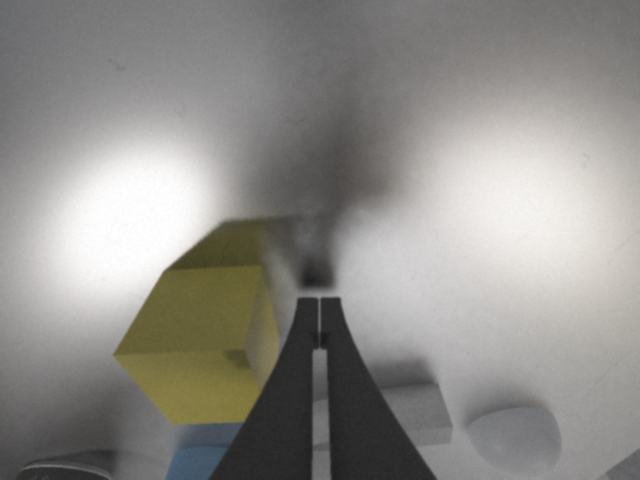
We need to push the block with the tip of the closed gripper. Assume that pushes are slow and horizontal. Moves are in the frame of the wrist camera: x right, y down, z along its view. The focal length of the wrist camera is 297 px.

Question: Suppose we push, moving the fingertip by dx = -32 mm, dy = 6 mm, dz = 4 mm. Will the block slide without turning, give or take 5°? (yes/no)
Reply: yes

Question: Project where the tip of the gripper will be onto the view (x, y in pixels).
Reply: (243, 317)

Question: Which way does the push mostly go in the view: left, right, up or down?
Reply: left

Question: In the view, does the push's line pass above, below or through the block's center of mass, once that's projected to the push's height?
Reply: Through it
